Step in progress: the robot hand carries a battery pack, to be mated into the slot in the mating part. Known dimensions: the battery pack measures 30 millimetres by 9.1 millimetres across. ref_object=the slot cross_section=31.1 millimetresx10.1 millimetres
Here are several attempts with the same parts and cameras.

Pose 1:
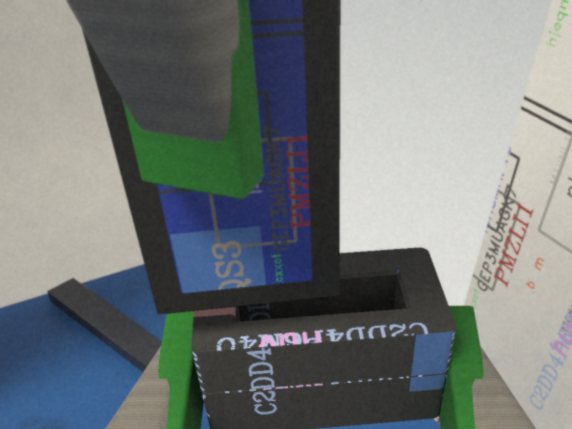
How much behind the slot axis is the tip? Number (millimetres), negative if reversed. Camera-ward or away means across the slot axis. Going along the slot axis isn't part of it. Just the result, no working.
-6
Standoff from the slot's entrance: 6 mm

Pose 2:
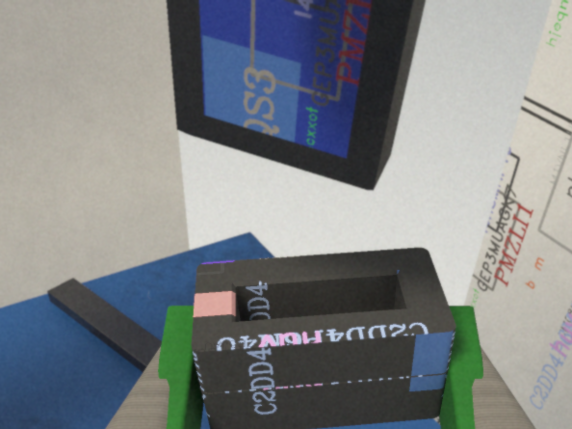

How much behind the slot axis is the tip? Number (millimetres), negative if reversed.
-3
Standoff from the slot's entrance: 31 mm

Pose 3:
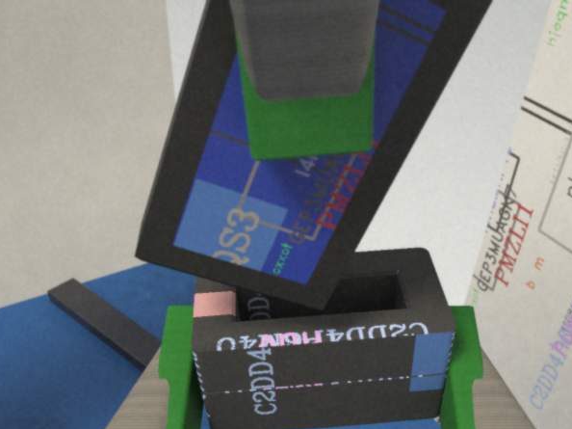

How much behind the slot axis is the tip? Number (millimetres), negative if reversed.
-9
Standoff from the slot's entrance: 13 mm

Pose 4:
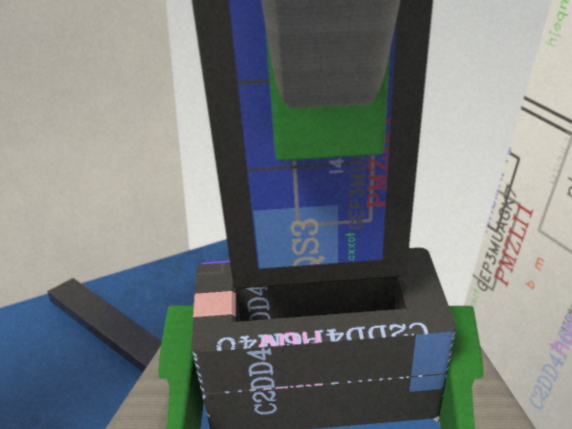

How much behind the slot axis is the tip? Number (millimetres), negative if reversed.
0
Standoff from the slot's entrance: 6 mm

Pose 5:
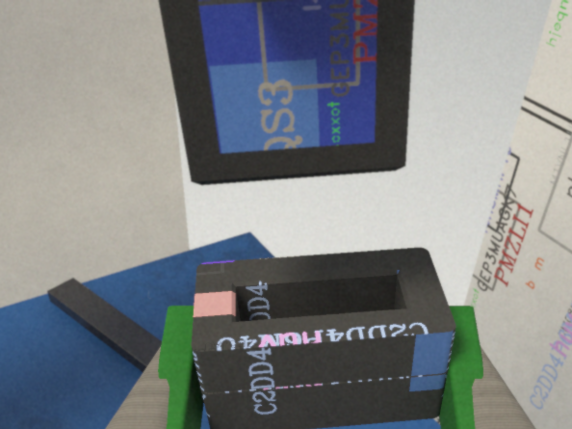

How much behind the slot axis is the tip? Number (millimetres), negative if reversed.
-6
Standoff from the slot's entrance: 29 mm
